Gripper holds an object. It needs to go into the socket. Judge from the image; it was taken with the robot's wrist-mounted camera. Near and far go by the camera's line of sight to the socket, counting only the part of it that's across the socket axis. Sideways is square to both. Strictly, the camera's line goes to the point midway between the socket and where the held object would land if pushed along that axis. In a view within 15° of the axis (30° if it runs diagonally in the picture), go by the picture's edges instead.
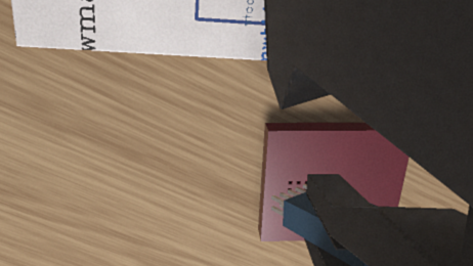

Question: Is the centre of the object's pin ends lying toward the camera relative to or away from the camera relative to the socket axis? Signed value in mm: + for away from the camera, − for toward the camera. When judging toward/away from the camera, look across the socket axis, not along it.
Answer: -24
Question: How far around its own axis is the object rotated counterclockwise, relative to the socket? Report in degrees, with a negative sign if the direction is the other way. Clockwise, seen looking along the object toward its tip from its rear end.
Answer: -2
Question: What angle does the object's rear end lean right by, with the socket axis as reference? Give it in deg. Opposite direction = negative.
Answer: 33
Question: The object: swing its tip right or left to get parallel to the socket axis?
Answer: right
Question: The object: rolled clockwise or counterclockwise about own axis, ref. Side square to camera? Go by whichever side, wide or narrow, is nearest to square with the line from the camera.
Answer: counterclockwise
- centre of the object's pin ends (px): [288, 196]
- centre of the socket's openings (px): [306, 186]
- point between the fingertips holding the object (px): [321, 207]
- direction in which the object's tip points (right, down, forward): [-0.59, -0.17, 0.79]
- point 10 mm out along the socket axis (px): [313, 200]
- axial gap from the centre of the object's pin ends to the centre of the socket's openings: 34 mm
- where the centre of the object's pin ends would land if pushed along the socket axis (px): [269, 147]
